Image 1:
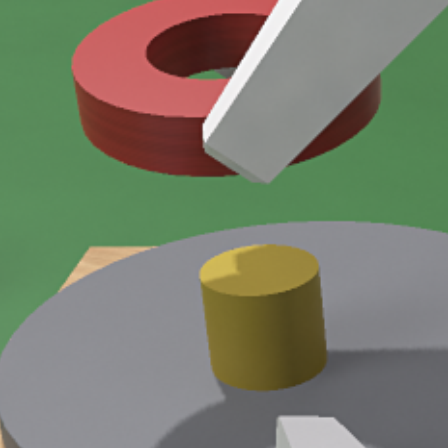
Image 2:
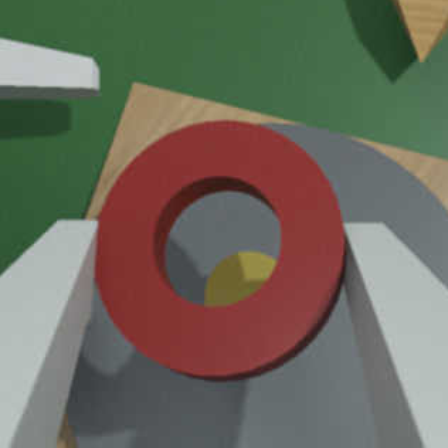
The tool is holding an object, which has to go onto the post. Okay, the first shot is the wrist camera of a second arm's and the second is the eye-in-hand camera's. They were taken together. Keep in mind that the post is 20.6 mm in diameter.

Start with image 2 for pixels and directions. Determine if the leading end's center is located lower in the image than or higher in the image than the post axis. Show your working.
Leading end at [225, 251], post at [249, 296]
Gap along the axis ≈ 32.6 mm
Pushed straight on, it lands at [224, 287]
Its miss has a component of 9.3 px up in the image
Scale that way ≈ 4.47 px/mm
Offset = 9.3 / 4.47 = 2.1 mm
=> Higher
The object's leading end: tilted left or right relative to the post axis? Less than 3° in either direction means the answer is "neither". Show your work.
Leading end at [225, 251]
10 mm back along its center line: [216, 238]
If it were straight, that would be at [225, 238]
The difference has a component of 9.7 px left
At about 5.34 px/mm, that's 9.7 / 5.34 = 1.8 mm
Its rear end leans asin(1.8 / 10) = 10° that way, so its leading end points right
=> Right
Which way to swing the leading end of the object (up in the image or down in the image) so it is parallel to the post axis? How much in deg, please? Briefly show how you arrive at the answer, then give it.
Leading end at [225, 251]
10 mm back along its center line: [216, 238]
If it were straight, that would be at [225, 238]
The difference has a component of 0.3 px down in the image
At about 5.33 px/mm, that's 0.3 / 5.33 = 0.1 mm
Its rear end leans asin(0.1 / 10) = 1° that way, so its leading end points up in the image
=> Down, 1°
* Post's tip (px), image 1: [258, 269]
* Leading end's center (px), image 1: [228, 100]
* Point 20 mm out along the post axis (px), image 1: [246, 161]
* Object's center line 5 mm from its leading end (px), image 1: [226, 72]
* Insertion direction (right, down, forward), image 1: [0.13, 0.94, 0.31]
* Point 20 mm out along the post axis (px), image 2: [252, 276]
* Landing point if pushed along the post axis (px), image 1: [249, 284]
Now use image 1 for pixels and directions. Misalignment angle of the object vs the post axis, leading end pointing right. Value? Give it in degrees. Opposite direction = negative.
-1
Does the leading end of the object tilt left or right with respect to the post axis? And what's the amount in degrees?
Left, 1°
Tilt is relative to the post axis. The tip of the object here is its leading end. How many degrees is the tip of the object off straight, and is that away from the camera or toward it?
10°, away from the camera
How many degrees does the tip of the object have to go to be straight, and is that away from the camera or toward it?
10°, toward the camera
